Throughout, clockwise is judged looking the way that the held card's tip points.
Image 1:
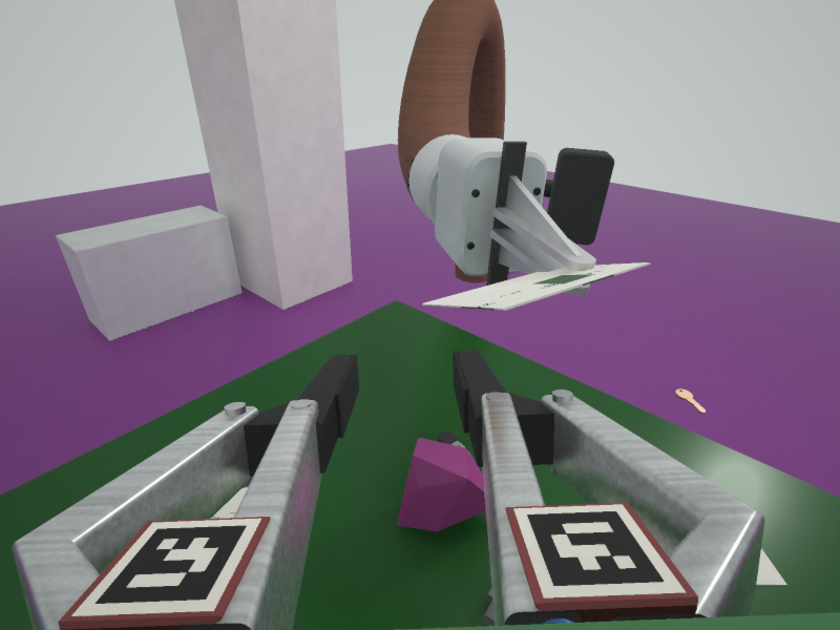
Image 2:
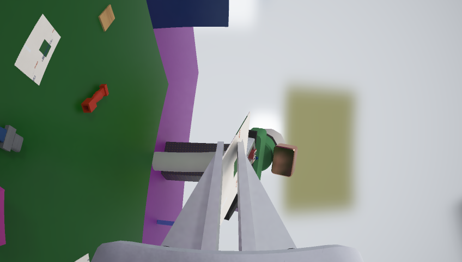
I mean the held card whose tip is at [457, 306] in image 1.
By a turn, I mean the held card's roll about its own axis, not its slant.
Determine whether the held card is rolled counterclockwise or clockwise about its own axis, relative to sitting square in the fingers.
clockwise
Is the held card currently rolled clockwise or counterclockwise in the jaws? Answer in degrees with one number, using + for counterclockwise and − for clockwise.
-23
